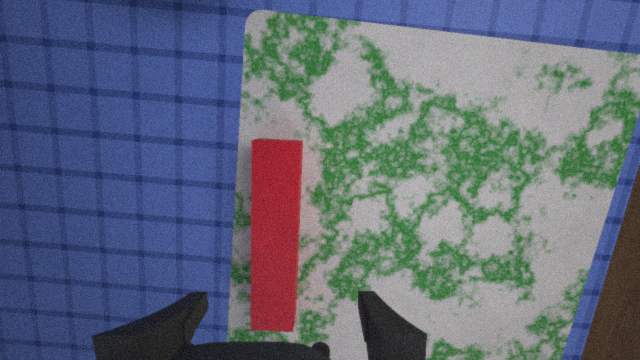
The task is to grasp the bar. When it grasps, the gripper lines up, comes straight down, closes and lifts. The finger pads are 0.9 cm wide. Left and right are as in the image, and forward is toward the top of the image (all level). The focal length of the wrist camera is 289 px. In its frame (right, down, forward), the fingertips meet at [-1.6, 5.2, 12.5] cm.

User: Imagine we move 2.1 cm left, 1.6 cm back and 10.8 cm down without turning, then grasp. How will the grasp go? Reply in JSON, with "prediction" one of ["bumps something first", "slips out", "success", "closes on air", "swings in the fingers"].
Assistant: {"prediction": "success"}

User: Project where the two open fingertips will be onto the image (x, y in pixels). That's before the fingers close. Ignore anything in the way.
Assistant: [235, 238] and [315, 237]

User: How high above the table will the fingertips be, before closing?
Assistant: 2.0 cm
